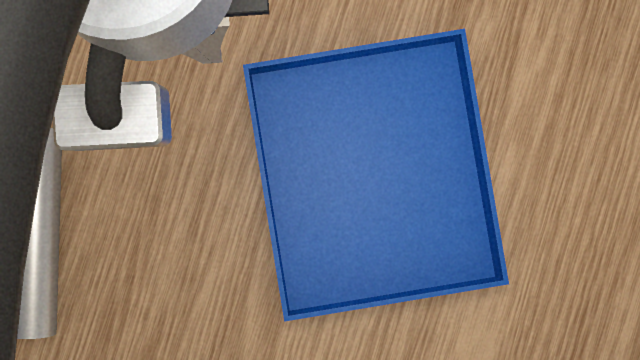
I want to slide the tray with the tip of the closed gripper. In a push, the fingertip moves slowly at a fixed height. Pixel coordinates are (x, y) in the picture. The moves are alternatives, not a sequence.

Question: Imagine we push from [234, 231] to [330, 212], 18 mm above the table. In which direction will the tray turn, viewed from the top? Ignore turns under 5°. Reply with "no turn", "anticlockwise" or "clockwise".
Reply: anticlockwise

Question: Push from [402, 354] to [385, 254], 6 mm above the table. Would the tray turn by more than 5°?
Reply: No.

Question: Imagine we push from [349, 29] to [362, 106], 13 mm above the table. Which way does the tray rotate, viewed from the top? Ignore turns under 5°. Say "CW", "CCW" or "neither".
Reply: neither
